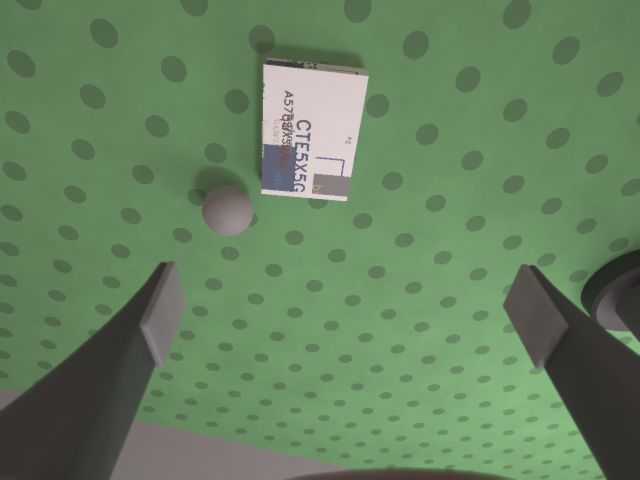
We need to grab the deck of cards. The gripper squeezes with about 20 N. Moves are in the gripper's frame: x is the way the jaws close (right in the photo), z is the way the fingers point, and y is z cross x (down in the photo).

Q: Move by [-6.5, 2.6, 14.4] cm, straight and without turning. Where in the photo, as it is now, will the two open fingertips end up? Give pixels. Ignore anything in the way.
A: [148, 148] and [297, 150]

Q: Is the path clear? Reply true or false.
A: true

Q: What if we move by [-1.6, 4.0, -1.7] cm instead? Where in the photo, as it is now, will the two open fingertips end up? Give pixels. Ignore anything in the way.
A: [140, 417] and [438, 417]

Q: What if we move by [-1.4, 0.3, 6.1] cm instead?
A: [190, 182] and [413, 185]

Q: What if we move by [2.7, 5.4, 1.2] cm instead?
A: [289, 362] and [521, 363]

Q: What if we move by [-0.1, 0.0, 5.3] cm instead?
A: [215, 186] and [451, 189]

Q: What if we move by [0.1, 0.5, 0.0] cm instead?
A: [189, 296] and [508, 298]

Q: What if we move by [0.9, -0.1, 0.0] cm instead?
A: [215, 279] and [546, 281]
